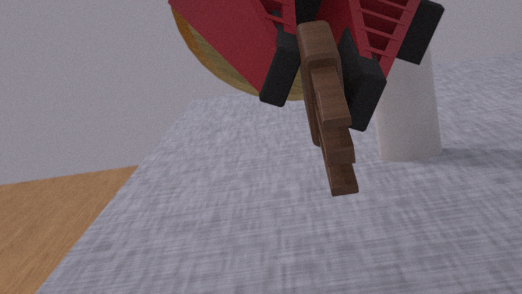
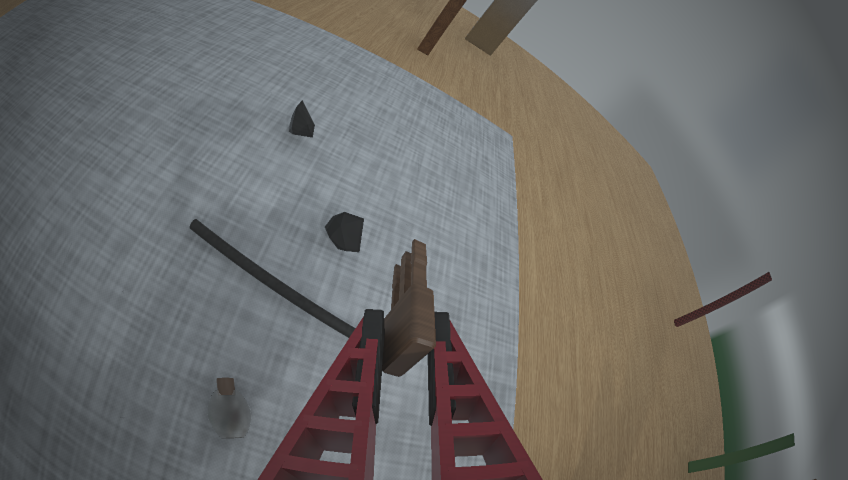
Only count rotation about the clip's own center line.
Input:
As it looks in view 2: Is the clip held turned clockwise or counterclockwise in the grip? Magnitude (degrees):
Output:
Clockwise, 27°
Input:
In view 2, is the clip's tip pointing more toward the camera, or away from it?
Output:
Away
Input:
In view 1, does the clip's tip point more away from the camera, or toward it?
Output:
Toward
